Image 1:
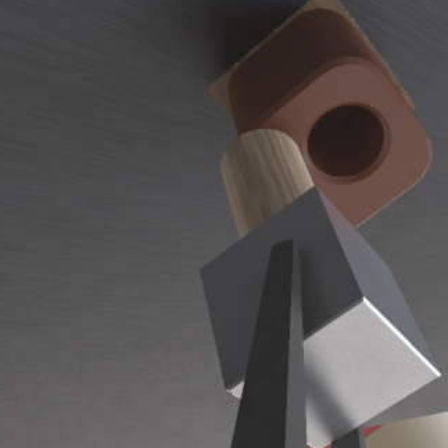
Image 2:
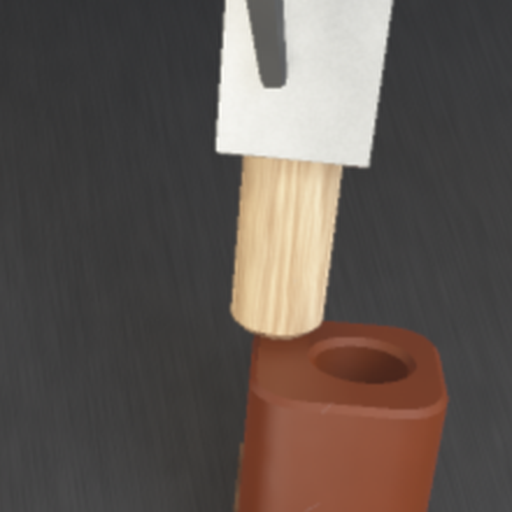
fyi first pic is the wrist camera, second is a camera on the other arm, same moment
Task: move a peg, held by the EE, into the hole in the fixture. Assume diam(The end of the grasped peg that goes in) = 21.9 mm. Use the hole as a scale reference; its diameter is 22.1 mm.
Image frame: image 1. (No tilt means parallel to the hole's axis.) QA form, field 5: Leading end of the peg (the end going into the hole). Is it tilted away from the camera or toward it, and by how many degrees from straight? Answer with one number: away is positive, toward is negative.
-4°
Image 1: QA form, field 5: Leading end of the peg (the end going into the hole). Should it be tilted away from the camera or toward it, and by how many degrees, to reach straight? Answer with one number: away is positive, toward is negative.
4°
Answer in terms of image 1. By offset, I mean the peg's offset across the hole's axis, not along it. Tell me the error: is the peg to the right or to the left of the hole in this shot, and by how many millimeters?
To the left, 24.0 millimeters
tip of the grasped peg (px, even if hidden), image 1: (259, 160)
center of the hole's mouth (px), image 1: (347, 144)
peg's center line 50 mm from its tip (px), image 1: (302, 280)
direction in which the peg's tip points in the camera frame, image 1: [-0.25, -0.69, 0.68]
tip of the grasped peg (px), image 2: (276, 320)
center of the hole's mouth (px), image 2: (361, 359)
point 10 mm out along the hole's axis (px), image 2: (367, 319)
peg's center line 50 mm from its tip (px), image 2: (298, 110)
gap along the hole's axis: 1.9 mm
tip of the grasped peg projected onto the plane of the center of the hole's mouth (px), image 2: (275, 328)
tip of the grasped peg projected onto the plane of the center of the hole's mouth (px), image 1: (258, 157)
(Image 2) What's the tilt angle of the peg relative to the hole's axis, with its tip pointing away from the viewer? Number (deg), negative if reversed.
4
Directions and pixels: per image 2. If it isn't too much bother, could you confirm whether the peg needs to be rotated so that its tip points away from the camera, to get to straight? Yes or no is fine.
No
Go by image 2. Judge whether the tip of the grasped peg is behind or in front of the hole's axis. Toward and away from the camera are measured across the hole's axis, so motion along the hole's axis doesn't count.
behind
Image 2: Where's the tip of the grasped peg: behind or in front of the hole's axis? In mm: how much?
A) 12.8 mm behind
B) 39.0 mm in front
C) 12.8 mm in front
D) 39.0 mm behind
A
